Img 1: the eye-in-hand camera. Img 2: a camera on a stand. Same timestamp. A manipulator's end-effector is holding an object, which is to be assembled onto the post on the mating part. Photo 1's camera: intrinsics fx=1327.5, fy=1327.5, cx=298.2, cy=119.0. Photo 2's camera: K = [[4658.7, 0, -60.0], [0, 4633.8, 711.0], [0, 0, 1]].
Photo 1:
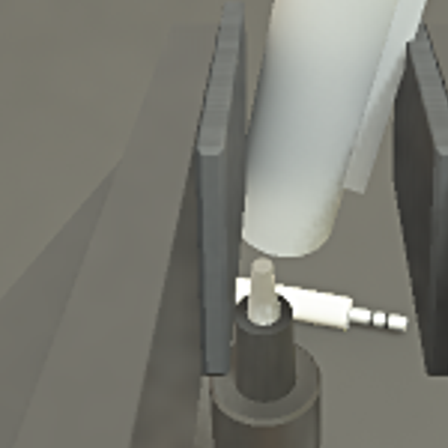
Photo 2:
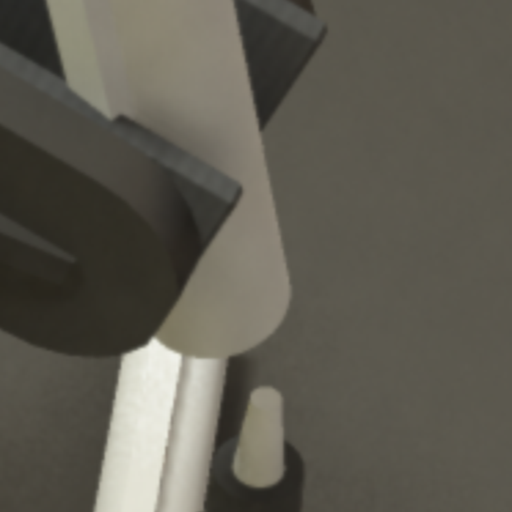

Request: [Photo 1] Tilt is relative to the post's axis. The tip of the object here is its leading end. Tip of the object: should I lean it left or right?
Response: Right.

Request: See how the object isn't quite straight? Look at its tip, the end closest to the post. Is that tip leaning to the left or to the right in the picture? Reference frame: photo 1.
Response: Left

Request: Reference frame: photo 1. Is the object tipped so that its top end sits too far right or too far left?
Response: right

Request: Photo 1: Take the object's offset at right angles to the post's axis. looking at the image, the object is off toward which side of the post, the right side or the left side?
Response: the right side

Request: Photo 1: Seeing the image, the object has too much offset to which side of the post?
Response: The right

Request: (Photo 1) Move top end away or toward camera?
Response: away

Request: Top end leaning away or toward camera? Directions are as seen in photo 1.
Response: toward

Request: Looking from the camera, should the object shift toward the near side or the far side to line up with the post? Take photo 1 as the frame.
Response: Far side

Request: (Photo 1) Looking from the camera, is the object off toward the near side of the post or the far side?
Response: Near side
